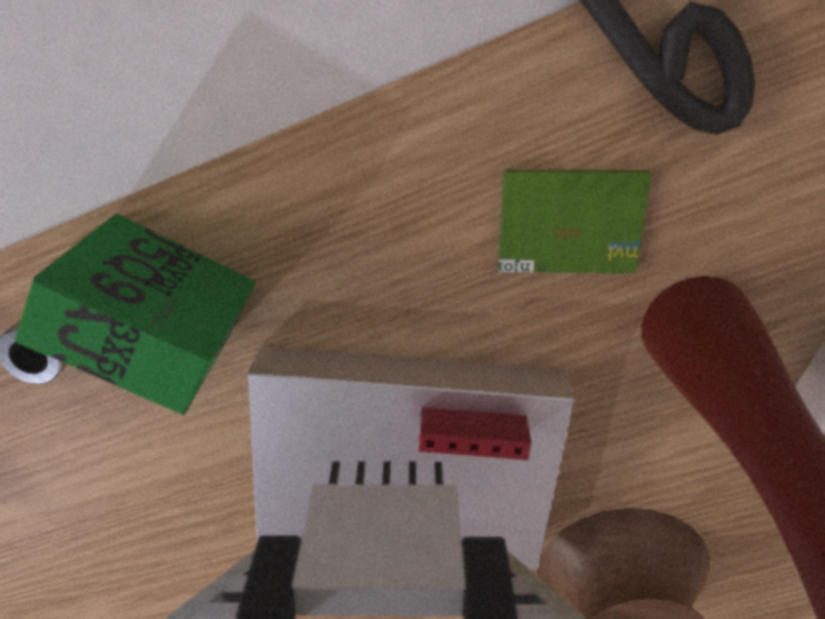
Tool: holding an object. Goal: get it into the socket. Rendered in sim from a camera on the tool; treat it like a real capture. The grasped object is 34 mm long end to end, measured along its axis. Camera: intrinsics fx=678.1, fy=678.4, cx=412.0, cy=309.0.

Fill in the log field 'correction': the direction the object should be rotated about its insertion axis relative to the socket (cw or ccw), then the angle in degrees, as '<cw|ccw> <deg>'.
cw 4
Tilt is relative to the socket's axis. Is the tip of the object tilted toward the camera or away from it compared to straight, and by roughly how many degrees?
Away from the camera, 3°
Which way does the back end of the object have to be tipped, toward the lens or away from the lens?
Away from the lens
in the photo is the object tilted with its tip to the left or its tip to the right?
left
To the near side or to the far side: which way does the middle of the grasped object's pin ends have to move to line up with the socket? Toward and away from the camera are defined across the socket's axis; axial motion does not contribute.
Far side
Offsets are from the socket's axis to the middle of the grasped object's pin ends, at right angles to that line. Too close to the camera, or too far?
Too close.
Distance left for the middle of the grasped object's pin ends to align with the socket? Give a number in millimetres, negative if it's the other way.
-18.6
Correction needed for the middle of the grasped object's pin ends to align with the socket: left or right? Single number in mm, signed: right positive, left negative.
18.6
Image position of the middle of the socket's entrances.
[474, 448]
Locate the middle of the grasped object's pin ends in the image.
[387, 464]
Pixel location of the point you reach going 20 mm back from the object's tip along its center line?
[382, 536]
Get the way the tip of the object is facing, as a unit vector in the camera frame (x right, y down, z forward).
[0.00, -0.42, 0.91]
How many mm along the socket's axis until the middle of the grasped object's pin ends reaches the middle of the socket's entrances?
18.8 mm
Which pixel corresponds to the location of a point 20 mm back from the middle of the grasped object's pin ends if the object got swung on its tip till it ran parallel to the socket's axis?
[378, 540]
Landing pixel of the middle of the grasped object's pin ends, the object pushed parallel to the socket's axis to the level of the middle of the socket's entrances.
[393, 408]
